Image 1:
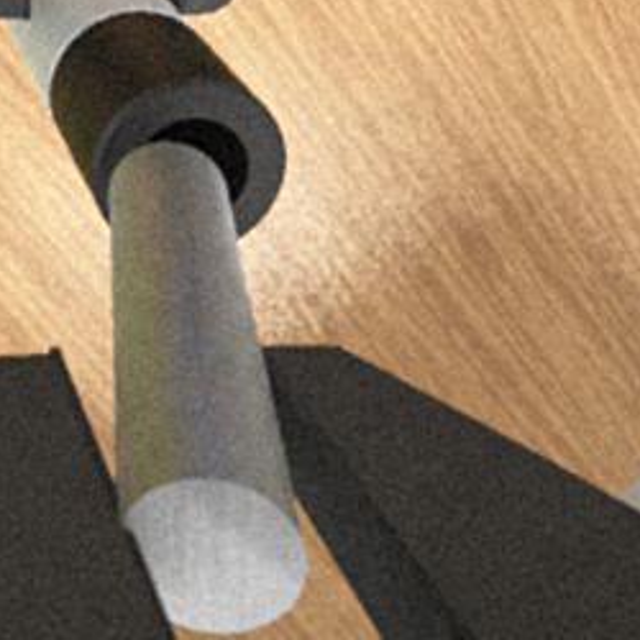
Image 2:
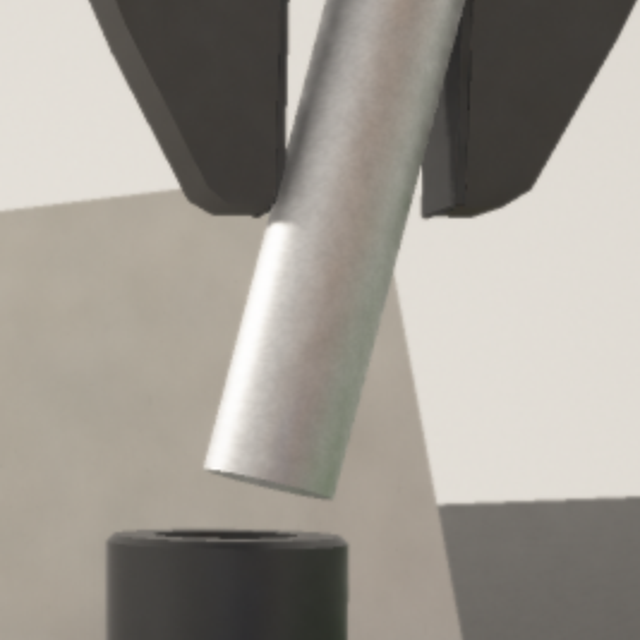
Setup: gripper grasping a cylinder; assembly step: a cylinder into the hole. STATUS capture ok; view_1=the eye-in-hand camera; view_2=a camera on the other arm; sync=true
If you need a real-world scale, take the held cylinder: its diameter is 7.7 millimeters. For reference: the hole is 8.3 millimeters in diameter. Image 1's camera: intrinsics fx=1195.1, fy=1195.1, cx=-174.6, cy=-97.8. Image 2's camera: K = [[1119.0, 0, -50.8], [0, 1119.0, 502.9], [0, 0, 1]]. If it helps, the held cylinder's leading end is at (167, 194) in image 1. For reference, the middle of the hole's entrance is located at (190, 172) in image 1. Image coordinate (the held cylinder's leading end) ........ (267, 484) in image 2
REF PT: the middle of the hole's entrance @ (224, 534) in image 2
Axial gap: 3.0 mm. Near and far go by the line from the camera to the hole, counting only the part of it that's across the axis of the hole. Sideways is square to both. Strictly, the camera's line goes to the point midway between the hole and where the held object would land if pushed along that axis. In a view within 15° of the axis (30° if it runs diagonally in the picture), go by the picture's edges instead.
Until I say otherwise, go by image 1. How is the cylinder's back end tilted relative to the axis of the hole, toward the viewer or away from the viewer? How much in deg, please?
Toward, 8.4 degrees
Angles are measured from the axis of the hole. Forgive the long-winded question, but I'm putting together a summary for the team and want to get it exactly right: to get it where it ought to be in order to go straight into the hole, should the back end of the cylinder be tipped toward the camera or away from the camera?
Away
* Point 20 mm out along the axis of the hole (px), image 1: (312, 346)
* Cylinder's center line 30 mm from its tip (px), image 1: (205, 517)
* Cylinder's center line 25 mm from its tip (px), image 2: (375, 72)
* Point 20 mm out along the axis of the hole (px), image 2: (226, 195)
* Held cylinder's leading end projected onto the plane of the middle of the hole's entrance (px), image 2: (267, 534)
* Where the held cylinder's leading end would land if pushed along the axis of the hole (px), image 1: (154, 173)
